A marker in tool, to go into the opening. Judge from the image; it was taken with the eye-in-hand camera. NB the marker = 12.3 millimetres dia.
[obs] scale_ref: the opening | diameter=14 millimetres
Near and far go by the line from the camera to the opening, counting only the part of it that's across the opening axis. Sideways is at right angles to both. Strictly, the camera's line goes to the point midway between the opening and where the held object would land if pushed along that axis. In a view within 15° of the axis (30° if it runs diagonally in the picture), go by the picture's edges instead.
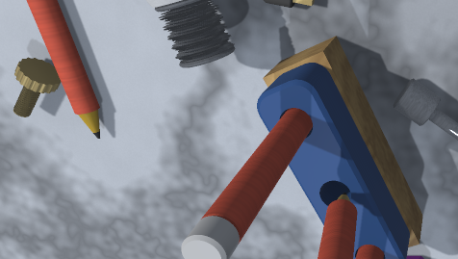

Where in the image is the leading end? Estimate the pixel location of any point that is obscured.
(344, 193)
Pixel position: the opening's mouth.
(335, 194)
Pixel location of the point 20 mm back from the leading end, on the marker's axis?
(341, 217)
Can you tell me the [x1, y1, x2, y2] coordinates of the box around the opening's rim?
[319, 180, 351, 208]
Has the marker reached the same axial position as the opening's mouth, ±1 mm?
Yes
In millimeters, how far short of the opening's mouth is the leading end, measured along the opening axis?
0 mm
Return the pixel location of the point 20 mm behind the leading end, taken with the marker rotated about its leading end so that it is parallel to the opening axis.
(334, 219)
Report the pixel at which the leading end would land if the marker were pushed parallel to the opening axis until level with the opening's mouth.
(344, 193)
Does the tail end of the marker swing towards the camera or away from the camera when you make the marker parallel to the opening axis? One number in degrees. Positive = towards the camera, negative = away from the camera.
-5
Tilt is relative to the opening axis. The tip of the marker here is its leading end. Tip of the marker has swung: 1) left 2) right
1
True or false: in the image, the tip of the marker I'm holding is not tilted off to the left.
False
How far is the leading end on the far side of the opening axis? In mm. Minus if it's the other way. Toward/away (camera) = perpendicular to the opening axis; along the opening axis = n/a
-2
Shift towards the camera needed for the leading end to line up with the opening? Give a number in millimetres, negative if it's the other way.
-2
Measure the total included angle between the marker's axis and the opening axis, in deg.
8
